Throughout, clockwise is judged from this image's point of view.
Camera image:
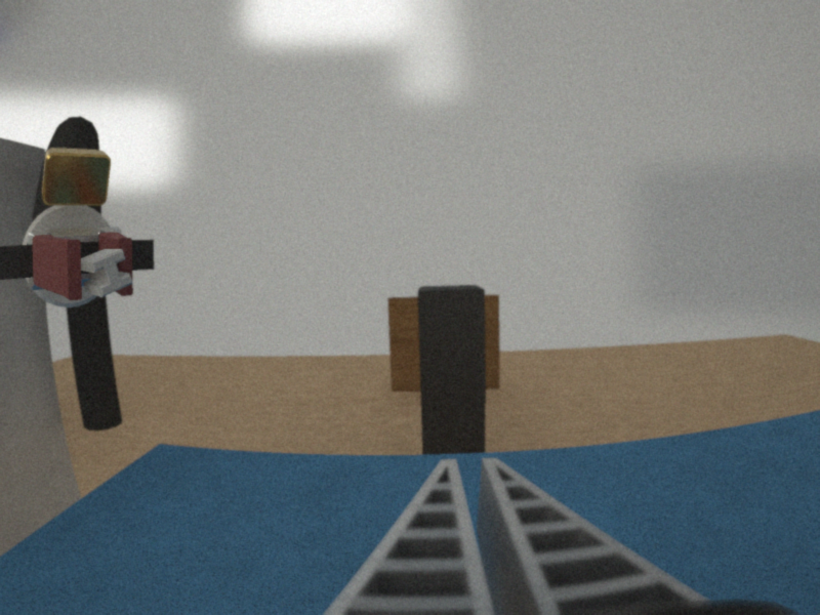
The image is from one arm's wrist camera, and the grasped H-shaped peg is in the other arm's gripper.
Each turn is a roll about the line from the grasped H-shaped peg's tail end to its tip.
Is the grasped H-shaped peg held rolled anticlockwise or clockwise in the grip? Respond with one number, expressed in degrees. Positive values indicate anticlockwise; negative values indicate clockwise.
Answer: 17
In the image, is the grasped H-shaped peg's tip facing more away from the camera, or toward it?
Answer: toward
